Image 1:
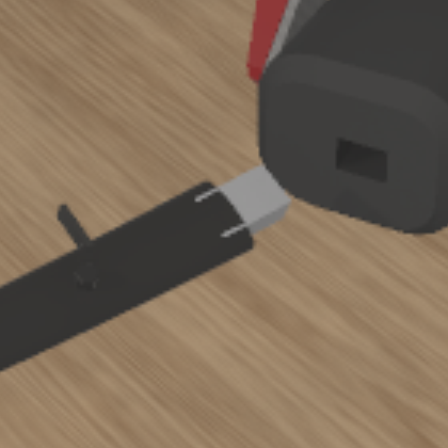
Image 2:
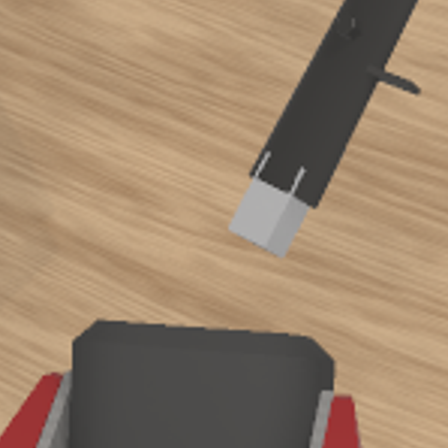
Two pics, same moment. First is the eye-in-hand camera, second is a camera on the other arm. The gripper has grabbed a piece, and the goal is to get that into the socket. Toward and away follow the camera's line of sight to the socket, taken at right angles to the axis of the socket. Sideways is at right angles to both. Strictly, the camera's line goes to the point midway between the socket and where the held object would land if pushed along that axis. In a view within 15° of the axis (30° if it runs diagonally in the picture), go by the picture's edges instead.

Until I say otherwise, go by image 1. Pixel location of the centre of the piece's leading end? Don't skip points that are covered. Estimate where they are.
(273, 190)
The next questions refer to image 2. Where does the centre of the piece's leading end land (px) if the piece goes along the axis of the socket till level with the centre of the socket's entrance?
(251, 333)
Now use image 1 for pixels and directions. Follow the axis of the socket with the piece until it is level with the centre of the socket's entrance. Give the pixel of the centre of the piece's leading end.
(311, 145)
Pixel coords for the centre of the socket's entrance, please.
(361, 160)
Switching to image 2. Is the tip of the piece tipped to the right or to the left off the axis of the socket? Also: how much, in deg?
Left, 24.0 degrees
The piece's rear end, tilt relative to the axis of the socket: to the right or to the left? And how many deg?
Right, 24.0 degrees
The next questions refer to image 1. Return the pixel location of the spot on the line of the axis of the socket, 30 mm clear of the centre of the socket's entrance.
(233, 325)
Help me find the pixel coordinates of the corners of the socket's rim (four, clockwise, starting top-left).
(337, 137), (388, 152), (386, 183), (336, 168)
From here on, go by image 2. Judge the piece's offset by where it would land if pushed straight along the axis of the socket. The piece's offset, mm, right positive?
6 mm
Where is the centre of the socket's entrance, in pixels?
(193, 329)
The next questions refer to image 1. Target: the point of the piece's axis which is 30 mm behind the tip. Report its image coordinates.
(37, 311)
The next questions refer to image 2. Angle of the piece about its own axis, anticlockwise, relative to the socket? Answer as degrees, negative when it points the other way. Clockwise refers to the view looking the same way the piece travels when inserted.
-22.5
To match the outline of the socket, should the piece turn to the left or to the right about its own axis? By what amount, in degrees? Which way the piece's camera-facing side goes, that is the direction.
Right, 22.5 degrees
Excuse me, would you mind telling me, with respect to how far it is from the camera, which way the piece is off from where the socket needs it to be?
Too near the camera
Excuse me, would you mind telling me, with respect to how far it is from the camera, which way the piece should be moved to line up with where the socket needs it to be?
Farther from the camera
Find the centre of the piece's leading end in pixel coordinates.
(255, 244)
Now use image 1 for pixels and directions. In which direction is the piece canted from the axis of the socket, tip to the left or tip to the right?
Right
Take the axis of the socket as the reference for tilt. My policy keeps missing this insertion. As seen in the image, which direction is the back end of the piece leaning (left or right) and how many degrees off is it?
Left, 20.1 degrees
